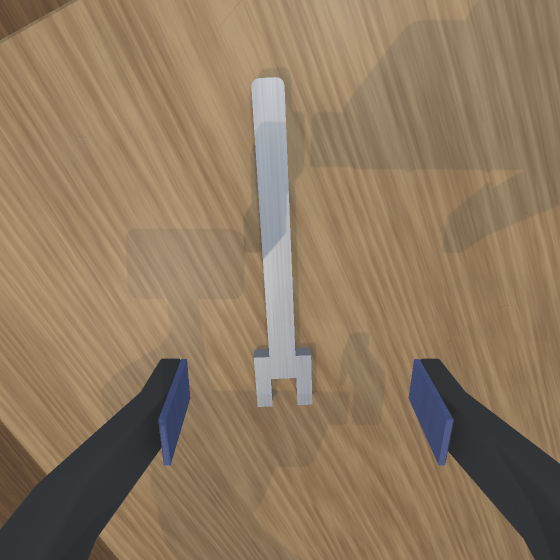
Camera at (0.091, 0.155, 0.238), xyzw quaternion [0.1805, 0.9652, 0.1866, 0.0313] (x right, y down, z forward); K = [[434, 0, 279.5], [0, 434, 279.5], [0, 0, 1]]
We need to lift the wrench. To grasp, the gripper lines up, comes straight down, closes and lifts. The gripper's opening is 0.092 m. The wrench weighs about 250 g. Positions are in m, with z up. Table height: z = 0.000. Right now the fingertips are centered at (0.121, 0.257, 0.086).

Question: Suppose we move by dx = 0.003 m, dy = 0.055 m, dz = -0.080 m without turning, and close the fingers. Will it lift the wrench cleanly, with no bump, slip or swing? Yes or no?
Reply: No

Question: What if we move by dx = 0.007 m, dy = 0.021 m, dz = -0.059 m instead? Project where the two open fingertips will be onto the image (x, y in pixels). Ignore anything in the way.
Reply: (212, 350) and (377, 350)
